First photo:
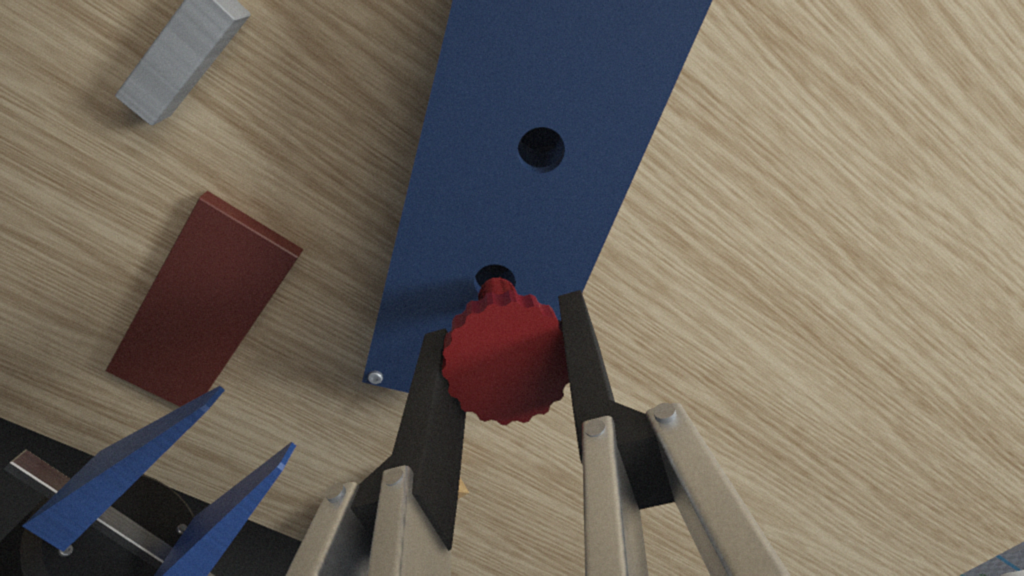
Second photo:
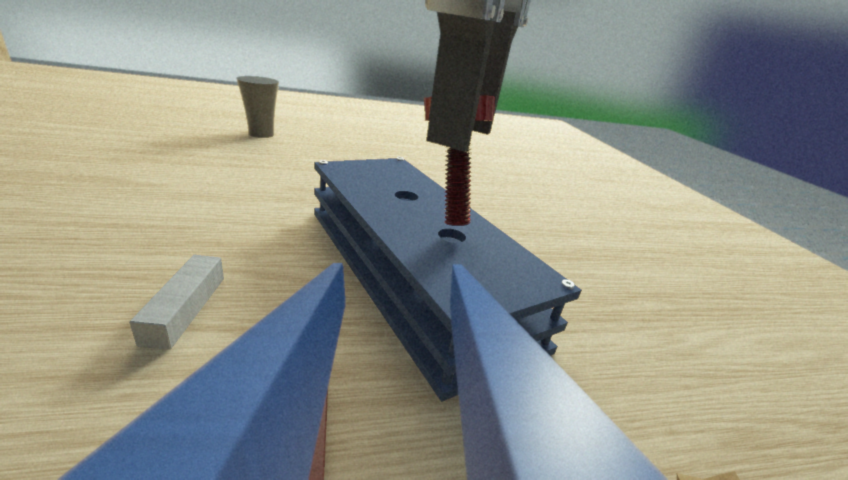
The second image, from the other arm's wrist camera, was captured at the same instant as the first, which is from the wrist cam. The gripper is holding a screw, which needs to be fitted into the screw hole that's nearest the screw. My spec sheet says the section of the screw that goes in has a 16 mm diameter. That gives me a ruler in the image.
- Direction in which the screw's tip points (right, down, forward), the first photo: [-0.07, -0.27, 0.96]
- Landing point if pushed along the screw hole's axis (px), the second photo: [454, 235]
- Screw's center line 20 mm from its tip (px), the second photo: [457, 189]
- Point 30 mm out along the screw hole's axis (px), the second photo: [461, 189]
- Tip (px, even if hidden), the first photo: [497, 296]
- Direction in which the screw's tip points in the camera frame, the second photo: [0.01, 0.96, 0.28]

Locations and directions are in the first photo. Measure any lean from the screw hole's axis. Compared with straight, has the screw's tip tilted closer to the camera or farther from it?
Farther from the camera.

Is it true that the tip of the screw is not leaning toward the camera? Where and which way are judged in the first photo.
Yes
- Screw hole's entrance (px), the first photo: [494, 282]
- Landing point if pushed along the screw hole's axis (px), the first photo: [497, 285]
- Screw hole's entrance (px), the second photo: [452, 235]

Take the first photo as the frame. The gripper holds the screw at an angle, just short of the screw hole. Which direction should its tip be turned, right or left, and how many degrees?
Right, 3.2 degrees

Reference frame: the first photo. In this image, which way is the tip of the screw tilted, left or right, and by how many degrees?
Left, 3.2 degrees
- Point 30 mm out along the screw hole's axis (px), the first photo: [492, 323]
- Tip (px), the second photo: [457, 223]

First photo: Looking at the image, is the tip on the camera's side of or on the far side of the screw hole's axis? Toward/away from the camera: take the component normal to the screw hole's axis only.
Far side
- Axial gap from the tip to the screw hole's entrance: 0.0087 m
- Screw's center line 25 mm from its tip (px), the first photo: [500, 315]

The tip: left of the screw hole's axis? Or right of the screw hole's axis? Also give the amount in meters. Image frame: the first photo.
0.0013 m right

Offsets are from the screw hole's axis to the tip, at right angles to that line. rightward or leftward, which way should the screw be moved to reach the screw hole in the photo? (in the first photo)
leftward

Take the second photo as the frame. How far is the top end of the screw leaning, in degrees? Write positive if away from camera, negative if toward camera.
+11.8°
